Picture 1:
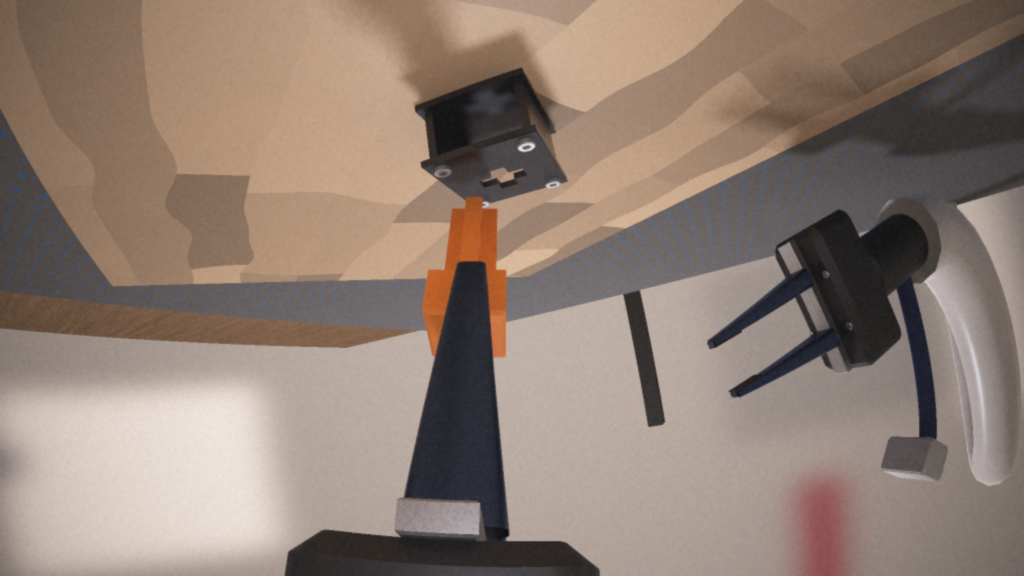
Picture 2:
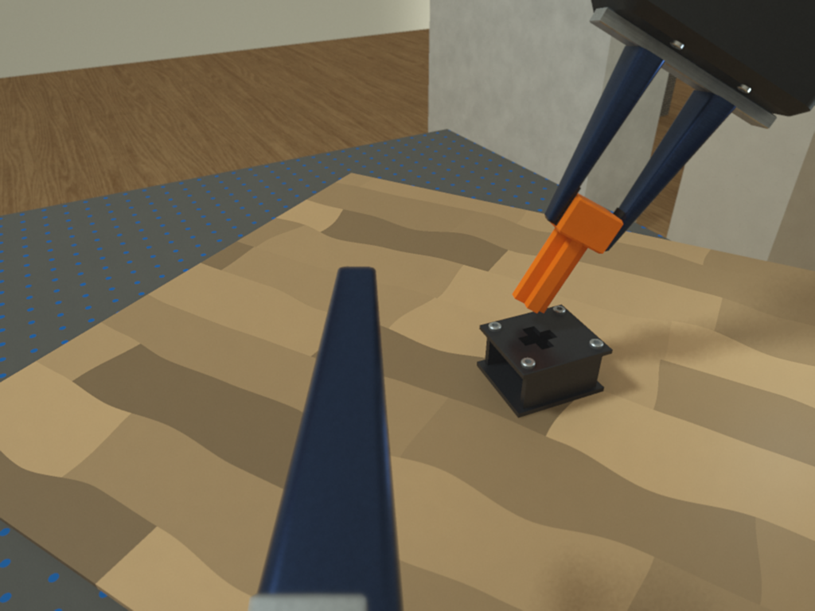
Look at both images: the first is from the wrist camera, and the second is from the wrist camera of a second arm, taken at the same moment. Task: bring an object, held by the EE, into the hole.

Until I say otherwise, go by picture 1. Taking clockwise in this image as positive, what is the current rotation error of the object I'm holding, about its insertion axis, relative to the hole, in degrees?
+22°
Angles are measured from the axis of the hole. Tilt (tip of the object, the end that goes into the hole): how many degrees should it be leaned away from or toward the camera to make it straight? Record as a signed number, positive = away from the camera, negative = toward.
-30°
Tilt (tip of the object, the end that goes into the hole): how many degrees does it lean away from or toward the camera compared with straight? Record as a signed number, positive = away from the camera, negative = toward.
30°
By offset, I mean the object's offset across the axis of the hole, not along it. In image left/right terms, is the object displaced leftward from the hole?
Yes
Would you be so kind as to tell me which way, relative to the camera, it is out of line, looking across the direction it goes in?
Away from the camera
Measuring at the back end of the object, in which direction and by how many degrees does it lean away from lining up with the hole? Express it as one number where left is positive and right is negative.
+8°
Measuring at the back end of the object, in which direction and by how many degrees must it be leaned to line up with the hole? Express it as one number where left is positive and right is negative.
-8°
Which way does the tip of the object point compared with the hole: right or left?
Right
